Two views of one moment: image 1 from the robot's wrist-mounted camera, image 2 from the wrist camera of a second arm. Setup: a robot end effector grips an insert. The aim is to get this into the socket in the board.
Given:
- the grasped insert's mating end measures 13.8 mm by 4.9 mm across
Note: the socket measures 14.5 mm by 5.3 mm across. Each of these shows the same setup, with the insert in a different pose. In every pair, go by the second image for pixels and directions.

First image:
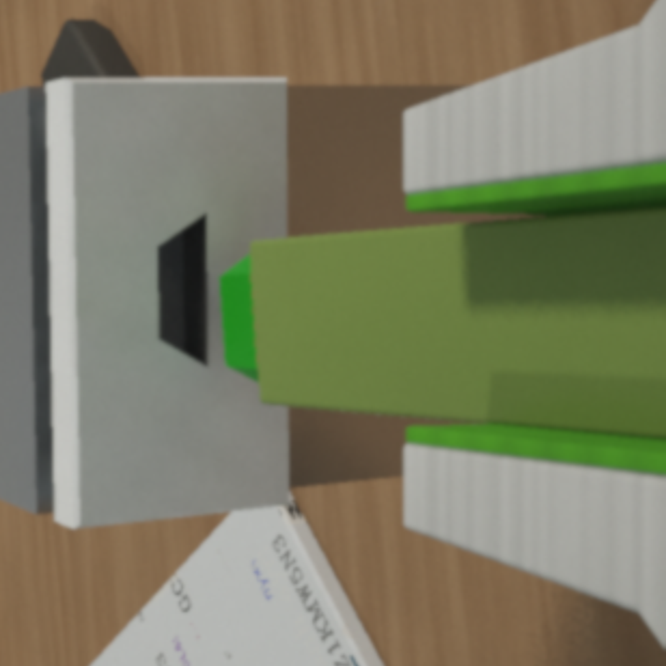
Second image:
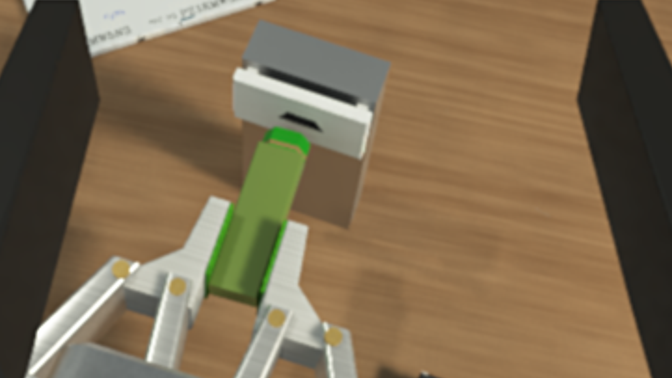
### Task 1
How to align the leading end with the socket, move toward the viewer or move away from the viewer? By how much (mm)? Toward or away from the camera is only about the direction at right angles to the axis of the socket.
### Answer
Toward, 4.6 mm
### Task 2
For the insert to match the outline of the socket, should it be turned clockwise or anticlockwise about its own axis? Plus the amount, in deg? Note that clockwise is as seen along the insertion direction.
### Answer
Clockwise, 1 degree
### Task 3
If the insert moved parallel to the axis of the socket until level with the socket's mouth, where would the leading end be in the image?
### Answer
(292, 124)
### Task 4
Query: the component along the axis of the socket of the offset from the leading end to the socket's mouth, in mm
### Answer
3.0 mm

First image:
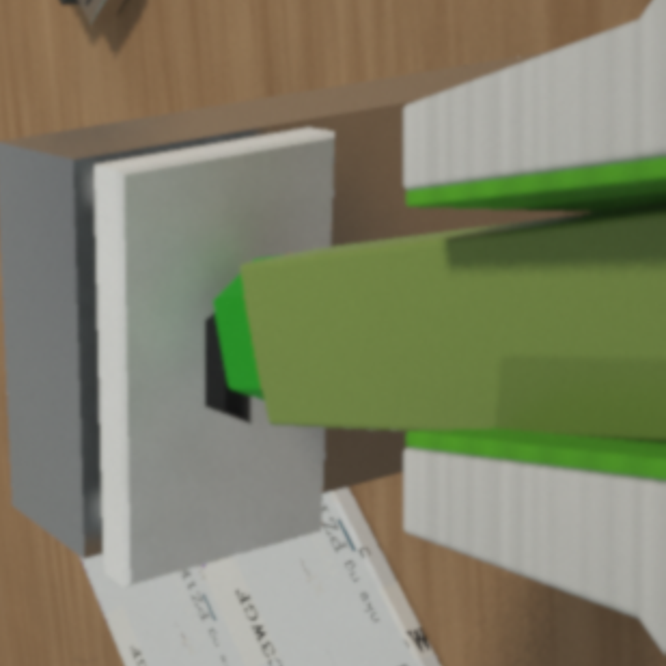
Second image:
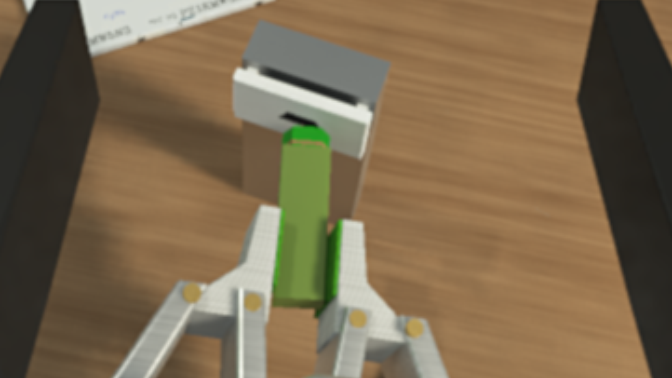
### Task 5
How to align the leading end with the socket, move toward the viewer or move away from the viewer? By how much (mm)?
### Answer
Away, 1.0 mm
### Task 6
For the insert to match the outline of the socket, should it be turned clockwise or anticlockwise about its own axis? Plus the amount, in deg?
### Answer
0 degrees
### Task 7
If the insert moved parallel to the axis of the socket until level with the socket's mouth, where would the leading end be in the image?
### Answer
(309, 122)
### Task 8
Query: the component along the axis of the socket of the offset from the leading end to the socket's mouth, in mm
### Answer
2.6 mm

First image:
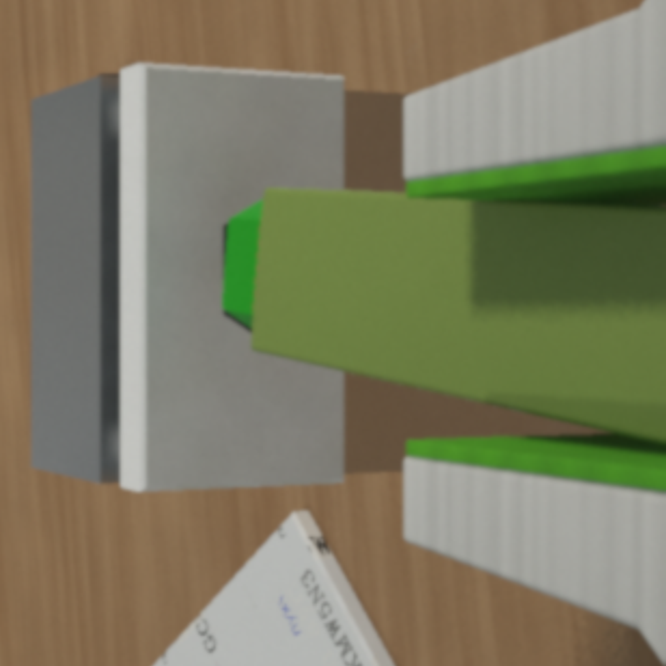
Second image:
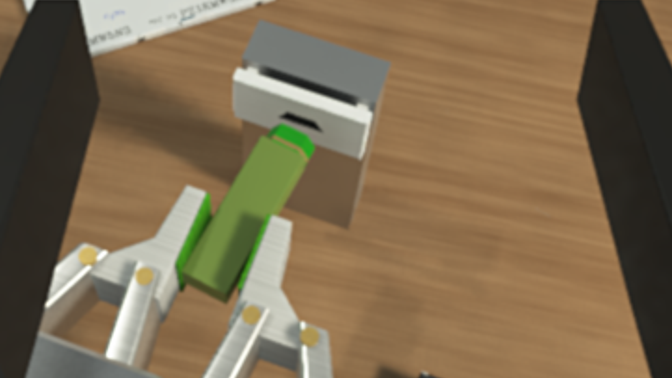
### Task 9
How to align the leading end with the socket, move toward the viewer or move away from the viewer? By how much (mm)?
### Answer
Away, 5.0 mm
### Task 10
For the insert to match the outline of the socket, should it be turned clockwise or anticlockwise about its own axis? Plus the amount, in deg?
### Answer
0 degrees
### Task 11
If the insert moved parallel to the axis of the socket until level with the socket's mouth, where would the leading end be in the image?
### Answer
(302, 113)
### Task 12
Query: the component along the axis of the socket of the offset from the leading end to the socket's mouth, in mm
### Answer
6.8 mm

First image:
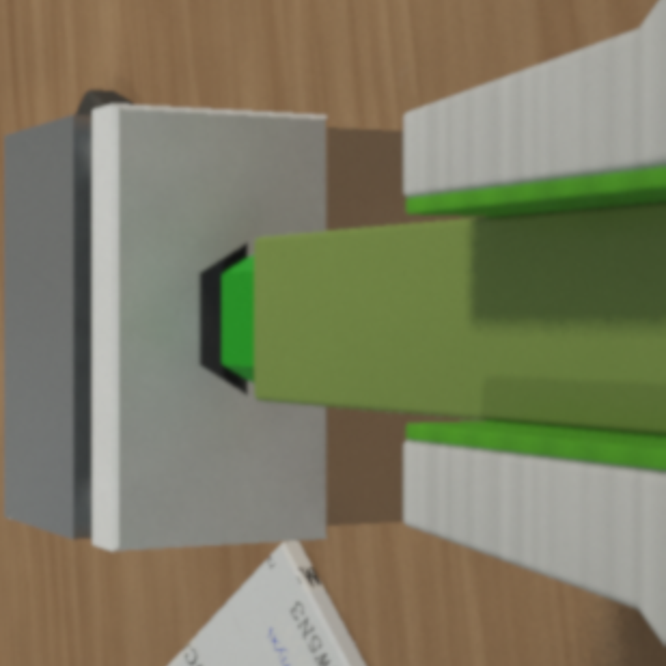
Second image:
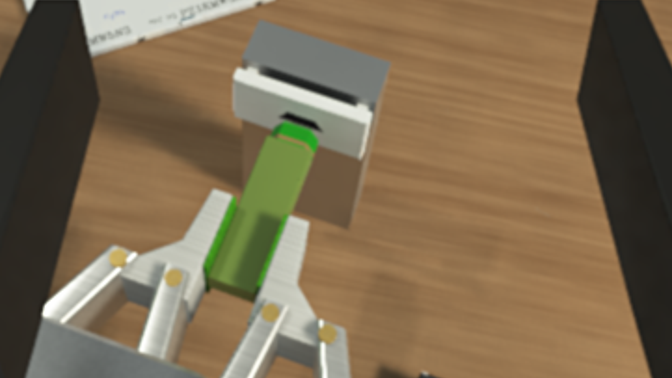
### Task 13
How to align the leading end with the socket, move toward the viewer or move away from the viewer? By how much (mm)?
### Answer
0.0 mm
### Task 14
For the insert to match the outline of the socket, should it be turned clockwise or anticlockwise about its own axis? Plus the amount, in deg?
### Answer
0 degrees
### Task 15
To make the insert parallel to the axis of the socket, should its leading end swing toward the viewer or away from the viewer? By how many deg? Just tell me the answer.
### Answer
0 degrees
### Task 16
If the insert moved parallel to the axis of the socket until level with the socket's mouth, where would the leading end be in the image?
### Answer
(300, 120)
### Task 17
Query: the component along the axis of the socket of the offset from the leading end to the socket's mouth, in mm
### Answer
2.9 mm
